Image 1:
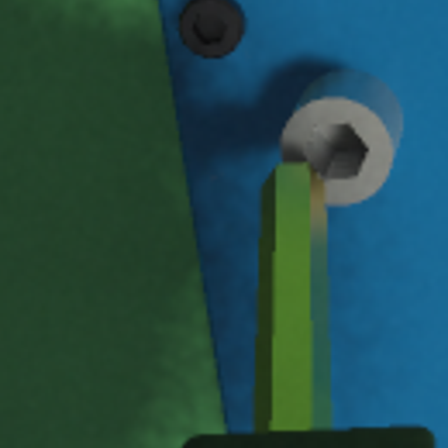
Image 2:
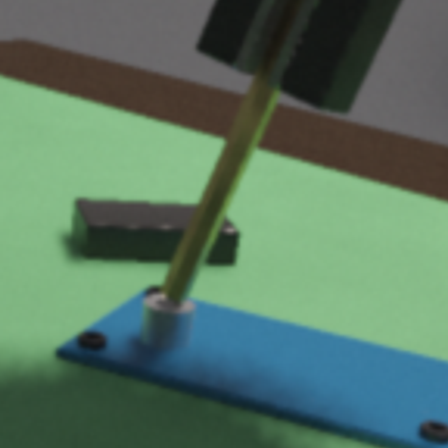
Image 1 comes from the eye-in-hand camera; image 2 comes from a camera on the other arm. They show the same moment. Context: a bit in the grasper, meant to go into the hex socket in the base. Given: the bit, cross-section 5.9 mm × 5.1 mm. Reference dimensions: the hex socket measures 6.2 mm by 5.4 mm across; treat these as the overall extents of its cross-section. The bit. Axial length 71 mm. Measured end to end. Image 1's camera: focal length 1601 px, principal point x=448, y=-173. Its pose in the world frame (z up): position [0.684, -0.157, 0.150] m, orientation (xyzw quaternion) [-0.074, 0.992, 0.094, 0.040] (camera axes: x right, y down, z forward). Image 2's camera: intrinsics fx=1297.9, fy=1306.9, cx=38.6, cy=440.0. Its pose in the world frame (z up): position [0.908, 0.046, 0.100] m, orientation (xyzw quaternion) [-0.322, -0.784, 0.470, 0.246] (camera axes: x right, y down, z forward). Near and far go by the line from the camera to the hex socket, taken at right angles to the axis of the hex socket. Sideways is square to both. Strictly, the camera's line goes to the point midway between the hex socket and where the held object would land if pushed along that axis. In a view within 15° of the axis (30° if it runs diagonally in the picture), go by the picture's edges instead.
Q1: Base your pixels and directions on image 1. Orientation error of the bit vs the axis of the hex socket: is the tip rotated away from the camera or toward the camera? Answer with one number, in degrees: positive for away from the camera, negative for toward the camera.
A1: -8
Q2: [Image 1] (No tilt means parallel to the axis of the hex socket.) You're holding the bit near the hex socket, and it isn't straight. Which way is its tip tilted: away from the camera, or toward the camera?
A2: toward
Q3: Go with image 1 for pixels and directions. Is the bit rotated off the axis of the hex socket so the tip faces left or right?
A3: Left
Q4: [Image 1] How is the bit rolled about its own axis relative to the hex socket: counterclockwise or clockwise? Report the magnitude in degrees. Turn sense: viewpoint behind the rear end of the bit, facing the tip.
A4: Clockwise, 8°
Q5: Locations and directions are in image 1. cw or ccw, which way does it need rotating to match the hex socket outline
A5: ccw
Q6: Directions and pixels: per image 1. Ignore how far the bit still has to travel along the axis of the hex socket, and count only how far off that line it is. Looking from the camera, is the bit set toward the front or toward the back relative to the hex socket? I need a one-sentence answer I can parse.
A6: It is set toward the back.
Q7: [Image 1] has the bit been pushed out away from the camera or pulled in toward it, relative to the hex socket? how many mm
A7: pushed out away from the camera, 3.4 mm
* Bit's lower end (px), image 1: x=293, y=184
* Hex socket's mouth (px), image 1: x=336, y=151
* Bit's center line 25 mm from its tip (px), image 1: x=292, y=376
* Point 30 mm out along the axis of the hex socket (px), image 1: x=271, y=303
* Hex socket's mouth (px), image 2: x=169, y=303
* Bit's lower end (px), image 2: x=172, y=297
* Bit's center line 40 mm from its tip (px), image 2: x=256, y=108
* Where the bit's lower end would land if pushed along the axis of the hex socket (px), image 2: x=170, y=310
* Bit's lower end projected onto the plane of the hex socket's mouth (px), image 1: x=298, y=172
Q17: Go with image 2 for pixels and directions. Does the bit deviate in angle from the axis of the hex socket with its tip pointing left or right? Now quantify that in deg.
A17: Left, 16°
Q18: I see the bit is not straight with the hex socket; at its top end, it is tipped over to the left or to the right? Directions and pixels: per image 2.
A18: It is tipped to the right.
